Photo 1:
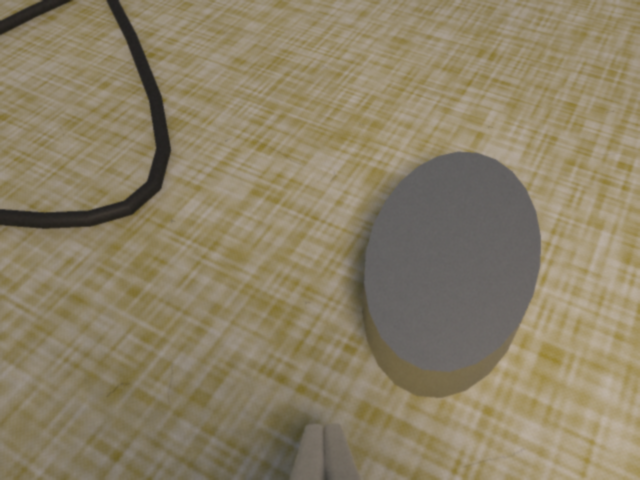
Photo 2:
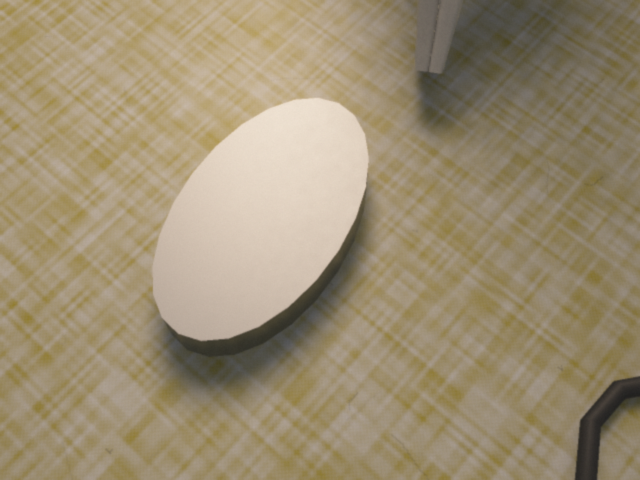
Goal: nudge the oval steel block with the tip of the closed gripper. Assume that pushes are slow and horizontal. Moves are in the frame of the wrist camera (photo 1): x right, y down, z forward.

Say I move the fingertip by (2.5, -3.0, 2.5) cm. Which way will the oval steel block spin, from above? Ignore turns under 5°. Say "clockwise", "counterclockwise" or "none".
none
